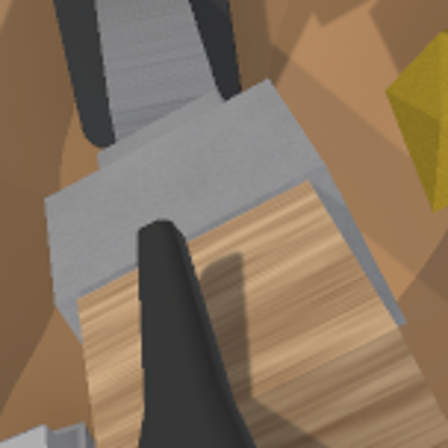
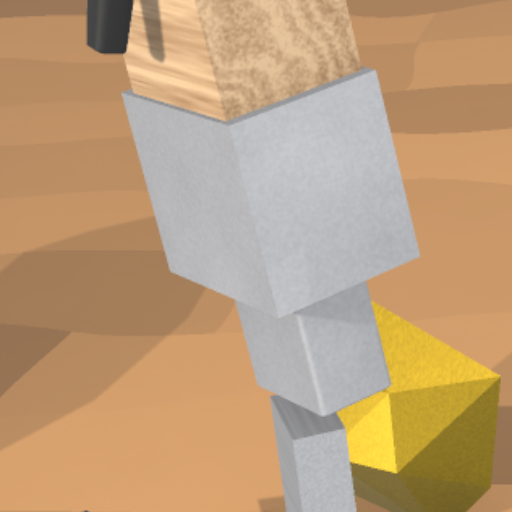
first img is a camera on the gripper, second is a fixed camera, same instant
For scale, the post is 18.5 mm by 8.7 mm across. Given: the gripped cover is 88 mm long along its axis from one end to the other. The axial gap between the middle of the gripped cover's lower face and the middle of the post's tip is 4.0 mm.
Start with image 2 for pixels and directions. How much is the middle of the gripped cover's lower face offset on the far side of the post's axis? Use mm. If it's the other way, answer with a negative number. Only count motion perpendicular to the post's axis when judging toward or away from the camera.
+1

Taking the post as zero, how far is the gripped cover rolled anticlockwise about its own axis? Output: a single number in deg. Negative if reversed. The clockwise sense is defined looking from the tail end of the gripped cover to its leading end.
+18

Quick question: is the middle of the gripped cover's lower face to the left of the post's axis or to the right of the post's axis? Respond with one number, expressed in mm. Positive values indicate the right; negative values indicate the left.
+3

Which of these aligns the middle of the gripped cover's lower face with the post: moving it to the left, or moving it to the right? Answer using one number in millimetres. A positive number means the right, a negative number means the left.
-3

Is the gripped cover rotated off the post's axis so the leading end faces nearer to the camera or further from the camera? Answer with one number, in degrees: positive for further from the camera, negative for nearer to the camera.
-2

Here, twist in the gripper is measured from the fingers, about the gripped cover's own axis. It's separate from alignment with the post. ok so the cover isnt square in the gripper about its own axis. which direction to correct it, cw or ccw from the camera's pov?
ccw

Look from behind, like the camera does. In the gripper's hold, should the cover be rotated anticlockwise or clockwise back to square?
It should be rotated anticlockwise by 5 degrees.

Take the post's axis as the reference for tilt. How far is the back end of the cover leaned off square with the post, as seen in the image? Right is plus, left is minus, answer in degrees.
-6°

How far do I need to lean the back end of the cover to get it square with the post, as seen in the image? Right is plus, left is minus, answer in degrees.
6°

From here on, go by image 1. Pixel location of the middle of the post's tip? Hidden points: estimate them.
(167, 124)

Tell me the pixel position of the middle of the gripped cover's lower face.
(173, 152)

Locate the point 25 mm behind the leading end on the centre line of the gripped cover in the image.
(196, 215)

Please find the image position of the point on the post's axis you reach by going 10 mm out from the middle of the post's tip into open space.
(174, 152)

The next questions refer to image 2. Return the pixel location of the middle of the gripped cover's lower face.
(324, 385)

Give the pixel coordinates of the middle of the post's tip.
(307, 411)

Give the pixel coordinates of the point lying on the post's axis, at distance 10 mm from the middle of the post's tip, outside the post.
(299, 357)

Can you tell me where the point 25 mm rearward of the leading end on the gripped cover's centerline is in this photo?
(288, 247)

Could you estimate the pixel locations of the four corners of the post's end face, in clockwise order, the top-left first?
(269, 396), (320, 384), (345, 428), (292, 440)

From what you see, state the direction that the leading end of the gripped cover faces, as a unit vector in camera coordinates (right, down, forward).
[0.18, 0.94, 0.30]

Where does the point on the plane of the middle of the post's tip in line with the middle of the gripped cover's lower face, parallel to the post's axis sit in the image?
(326, 407)

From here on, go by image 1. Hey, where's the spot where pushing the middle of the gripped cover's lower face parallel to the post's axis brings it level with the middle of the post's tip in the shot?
(170, 141)
